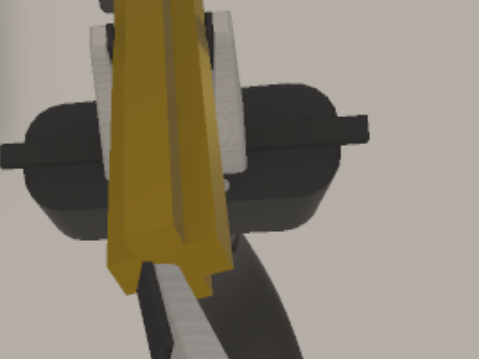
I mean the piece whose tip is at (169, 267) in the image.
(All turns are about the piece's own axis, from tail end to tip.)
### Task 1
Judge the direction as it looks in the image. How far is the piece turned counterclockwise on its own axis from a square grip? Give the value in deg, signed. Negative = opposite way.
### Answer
17
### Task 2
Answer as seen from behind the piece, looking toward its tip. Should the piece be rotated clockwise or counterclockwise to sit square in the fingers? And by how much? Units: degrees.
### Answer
counterclockwise, 17°
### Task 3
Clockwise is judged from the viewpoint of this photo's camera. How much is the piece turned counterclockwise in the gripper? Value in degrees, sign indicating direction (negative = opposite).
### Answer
17
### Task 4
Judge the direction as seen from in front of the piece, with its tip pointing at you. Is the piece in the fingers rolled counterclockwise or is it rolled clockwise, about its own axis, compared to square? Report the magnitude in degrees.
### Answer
counterclockwise, 17°
